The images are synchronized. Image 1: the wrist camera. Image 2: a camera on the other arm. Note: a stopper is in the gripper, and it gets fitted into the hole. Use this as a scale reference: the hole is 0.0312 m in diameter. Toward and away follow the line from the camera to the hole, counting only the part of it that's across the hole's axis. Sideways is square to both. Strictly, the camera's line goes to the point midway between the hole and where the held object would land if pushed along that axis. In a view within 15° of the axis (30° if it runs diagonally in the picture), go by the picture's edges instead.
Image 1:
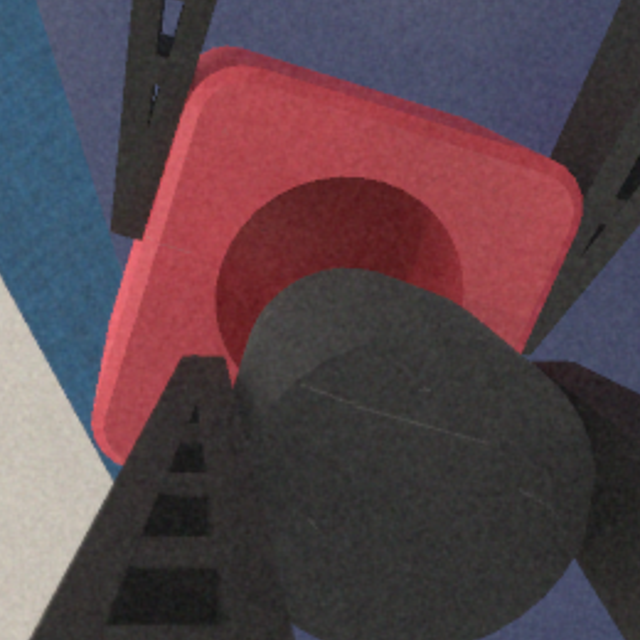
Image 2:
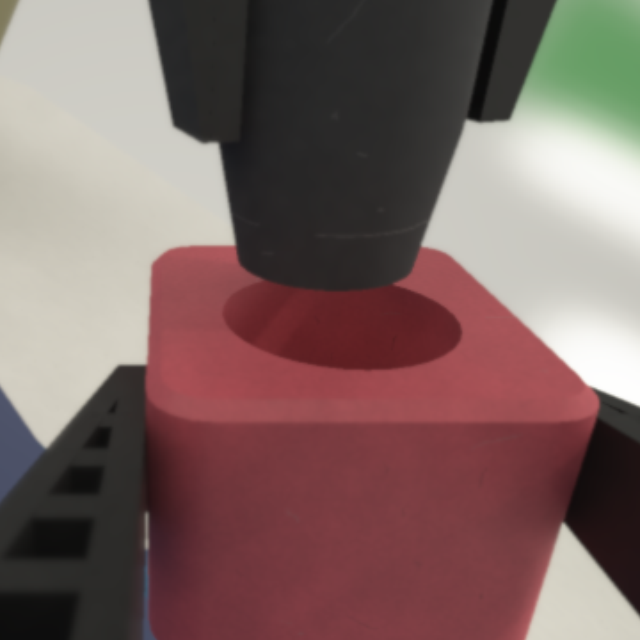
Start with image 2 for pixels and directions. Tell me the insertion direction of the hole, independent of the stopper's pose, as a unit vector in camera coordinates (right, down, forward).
[0.00, 0.89, 0.45]
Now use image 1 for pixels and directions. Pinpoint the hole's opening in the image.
(338, 299)
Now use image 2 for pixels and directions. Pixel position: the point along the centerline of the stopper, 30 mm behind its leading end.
(344, 19)
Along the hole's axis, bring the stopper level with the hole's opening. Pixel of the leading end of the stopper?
(319, 299)
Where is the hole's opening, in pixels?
(338, 315)
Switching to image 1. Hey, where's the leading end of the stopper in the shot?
(341, 360)
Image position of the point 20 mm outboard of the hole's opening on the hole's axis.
(367, 355)
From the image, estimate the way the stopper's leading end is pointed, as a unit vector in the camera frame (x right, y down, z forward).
[0.00, -0.34, 0.94]
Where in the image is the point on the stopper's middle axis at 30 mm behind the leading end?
(397, 474)
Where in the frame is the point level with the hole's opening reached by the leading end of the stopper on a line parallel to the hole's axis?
(333, 343)
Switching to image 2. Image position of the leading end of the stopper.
(323, 258)
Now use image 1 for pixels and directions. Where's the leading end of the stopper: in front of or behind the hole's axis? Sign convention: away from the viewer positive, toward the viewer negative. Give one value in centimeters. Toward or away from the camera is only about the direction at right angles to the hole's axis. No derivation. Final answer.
0.52
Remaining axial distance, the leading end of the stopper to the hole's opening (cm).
0.60 cm
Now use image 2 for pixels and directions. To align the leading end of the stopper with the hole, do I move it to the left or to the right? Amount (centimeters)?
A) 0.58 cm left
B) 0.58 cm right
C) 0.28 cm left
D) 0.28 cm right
D
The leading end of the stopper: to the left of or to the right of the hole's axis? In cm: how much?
Left, 0.28 cm
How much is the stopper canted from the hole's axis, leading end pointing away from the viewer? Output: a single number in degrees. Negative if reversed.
0.7
